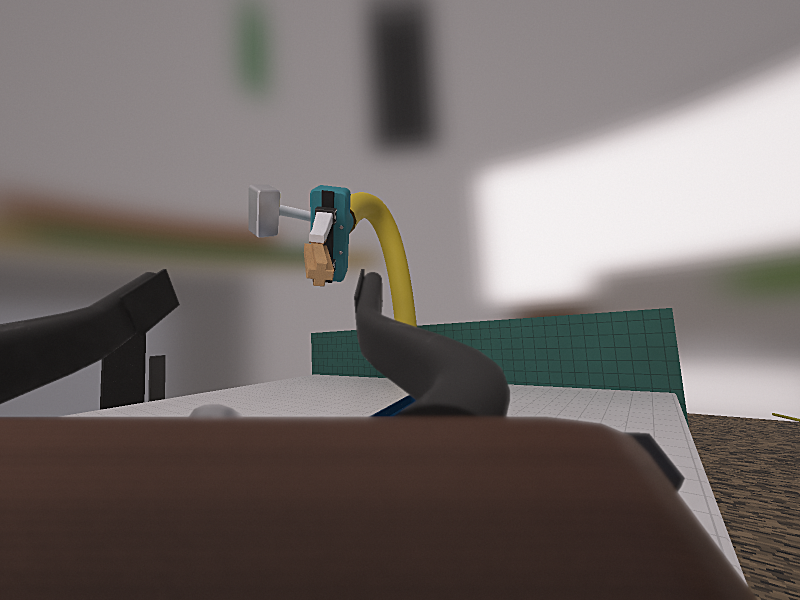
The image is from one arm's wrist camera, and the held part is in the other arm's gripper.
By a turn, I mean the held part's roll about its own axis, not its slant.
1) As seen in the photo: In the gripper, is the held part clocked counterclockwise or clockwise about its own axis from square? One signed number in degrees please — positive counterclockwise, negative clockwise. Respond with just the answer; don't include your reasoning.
-6
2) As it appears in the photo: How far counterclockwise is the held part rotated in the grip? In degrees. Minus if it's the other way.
-6
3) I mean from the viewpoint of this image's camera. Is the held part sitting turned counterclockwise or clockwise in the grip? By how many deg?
6° clockwise
